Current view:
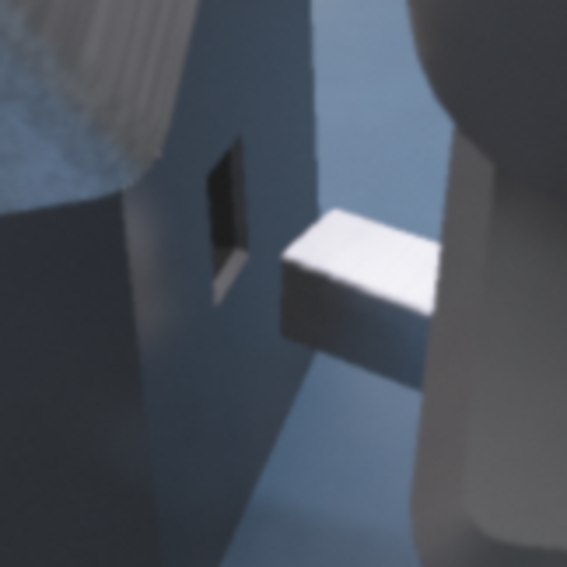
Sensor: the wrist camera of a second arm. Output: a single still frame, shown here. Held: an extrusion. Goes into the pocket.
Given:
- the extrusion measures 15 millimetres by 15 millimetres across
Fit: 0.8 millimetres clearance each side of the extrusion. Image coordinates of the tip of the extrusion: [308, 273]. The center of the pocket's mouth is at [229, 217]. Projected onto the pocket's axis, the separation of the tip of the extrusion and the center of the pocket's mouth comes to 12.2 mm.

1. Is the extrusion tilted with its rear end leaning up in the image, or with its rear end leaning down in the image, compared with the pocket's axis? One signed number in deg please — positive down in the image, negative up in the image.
16.0
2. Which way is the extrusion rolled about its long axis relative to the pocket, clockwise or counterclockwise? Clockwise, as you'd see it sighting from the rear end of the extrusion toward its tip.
counterclockwise
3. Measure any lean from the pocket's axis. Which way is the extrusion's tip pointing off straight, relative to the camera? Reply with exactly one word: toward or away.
away
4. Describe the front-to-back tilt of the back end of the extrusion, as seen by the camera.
Leaning toward the camera
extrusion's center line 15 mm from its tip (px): [398, 306]
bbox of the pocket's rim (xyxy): [209, 145, 246, 292]
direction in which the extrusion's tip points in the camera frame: [-0.82, -0.35, 0.45]
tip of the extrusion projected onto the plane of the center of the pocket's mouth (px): [228, 269]
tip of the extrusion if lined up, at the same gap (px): [309, 220]
